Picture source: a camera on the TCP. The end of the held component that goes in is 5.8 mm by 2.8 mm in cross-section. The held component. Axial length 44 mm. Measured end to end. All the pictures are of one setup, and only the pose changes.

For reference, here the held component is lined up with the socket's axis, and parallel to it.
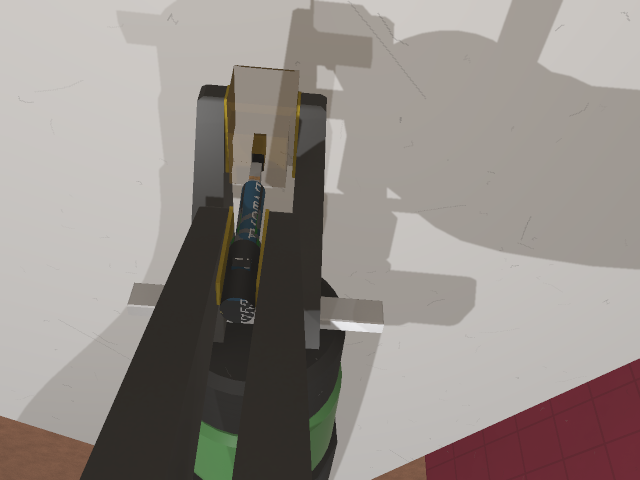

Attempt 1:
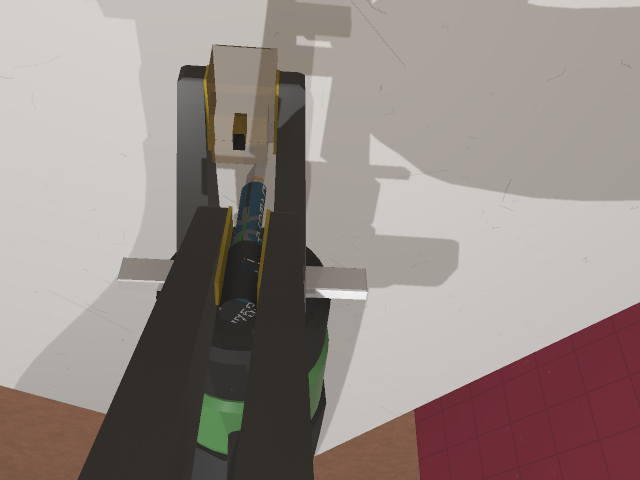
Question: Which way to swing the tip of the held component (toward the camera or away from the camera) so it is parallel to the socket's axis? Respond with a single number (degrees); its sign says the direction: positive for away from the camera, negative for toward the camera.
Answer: -4
